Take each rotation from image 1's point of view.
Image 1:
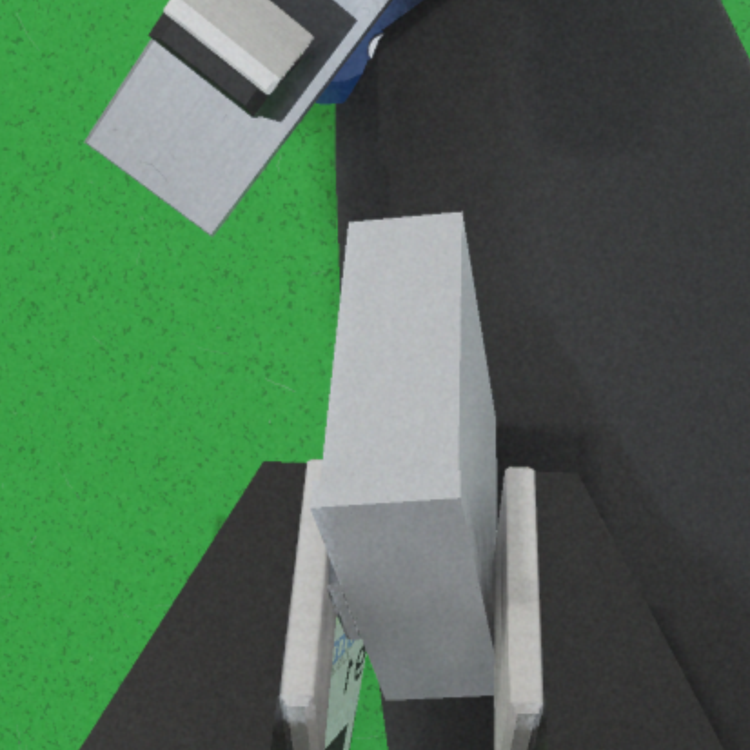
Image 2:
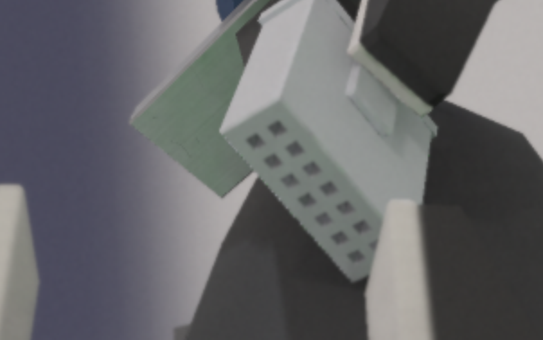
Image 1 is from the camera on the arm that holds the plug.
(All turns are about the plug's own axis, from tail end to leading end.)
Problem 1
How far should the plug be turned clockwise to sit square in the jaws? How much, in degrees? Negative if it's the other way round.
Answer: 10
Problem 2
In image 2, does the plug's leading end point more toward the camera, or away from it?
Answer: toward
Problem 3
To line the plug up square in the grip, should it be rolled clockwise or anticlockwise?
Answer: clockwise
